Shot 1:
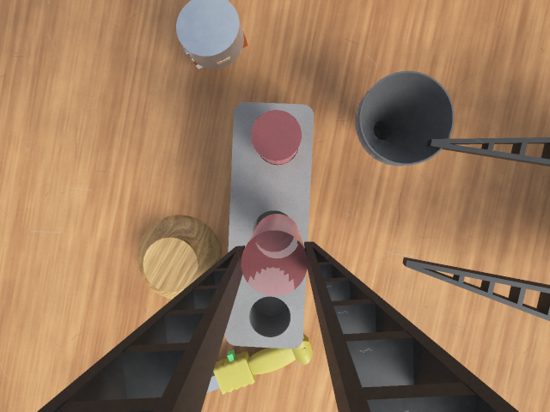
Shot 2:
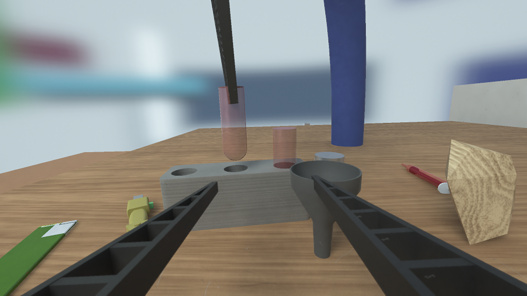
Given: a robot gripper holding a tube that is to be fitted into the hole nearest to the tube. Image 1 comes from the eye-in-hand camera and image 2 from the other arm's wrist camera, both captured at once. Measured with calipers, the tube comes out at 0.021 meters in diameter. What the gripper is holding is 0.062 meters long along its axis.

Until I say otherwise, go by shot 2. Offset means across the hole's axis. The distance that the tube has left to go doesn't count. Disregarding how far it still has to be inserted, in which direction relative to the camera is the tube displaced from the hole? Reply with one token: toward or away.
toward
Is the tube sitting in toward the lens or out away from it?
in
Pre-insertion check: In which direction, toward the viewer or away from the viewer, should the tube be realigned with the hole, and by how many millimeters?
Away from the viewer, 2 mm
